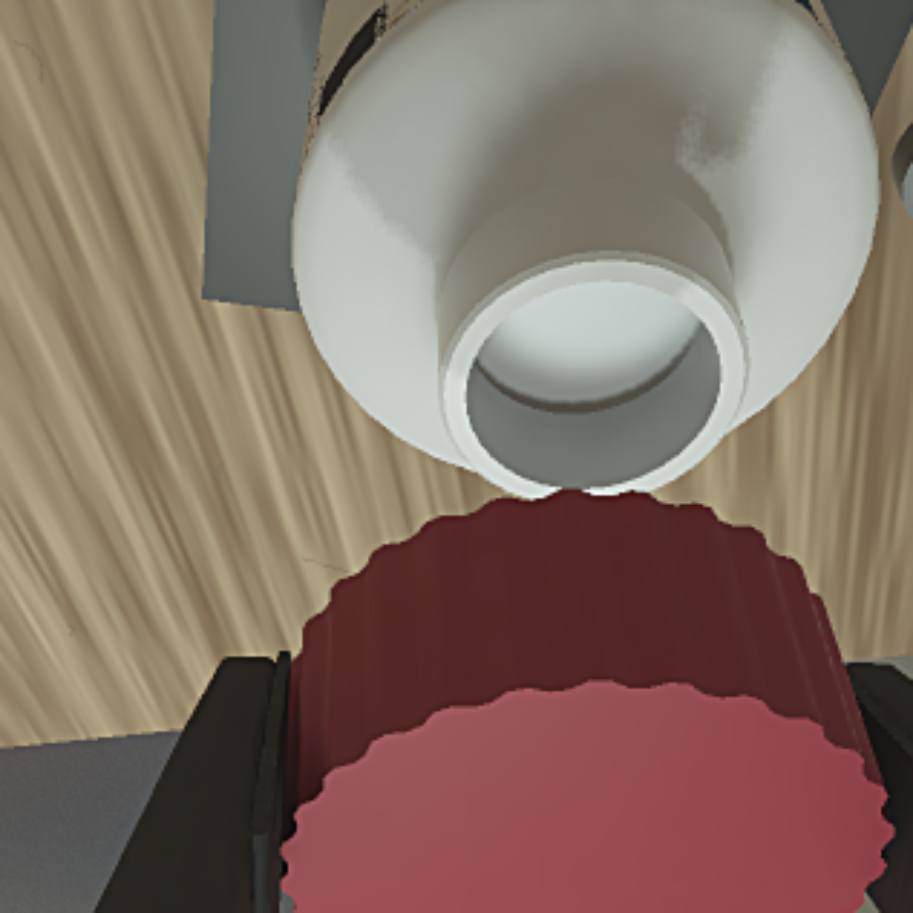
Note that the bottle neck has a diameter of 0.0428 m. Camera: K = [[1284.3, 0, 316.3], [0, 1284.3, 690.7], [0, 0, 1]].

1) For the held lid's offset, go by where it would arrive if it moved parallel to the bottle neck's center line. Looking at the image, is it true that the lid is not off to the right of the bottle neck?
Yes
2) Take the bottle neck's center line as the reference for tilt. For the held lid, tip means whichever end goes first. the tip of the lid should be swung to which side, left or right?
right
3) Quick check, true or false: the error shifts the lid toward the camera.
True
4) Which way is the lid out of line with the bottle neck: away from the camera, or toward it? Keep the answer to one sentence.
It is out of line toward the camera.
